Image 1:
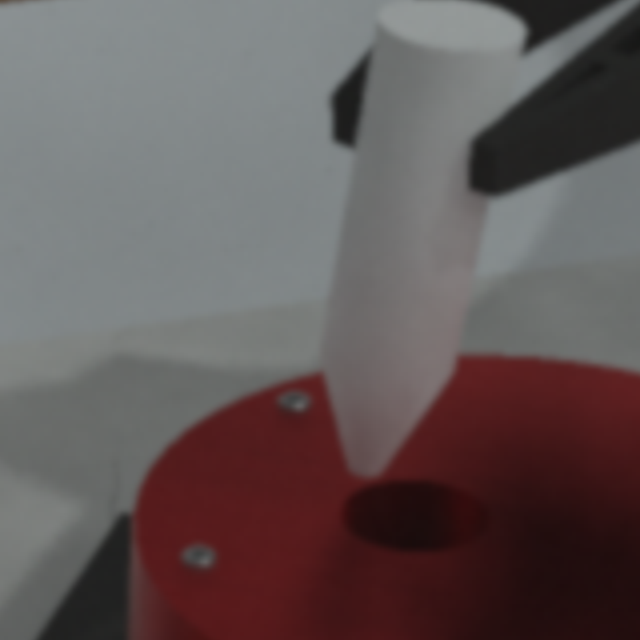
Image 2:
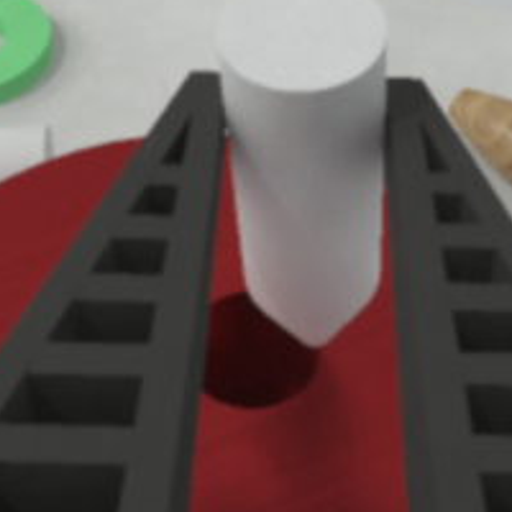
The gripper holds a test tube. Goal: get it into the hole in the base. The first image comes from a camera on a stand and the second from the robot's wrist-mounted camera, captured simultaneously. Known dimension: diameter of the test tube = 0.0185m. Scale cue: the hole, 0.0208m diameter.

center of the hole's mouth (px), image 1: (414, 515)
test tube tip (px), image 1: (365, 469)
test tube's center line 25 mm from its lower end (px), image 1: (397, 302)
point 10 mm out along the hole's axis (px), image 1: (421, 450)
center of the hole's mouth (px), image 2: (252, 347)
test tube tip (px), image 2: (315, 332)
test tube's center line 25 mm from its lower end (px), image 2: (310, 232)
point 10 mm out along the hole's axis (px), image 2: (252, 307)
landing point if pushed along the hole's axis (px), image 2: (314, 347)
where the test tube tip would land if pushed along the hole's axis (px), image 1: (362, 493)
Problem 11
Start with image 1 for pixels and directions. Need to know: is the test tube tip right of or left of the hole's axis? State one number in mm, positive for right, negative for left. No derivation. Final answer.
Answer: -7.5
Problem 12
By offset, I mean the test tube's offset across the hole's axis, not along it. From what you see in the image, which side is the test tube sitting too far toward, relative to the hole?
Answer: The left
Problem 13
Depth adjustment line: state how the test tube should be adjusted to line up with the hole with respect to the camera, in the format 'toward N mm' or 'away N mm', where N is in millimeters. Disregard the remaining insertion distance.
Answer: toward 5.4 mm
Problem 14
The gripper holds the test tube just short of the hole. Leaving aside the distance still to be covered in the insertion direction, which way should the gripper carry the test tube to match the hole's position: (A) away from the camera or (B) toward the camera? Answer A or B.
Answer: B
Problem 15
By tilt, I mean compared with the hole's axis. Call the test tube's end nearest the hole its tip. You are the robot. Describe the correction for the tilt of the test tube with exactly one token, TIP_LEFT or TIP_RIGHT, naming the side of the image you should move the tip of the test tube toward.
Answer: TIP_RIGHT
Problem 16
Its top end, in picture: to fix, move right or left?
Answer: left
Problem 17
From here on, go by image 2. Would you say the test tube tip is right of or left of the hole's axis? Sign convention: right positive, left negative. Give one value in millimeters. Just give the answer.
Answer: +9.2
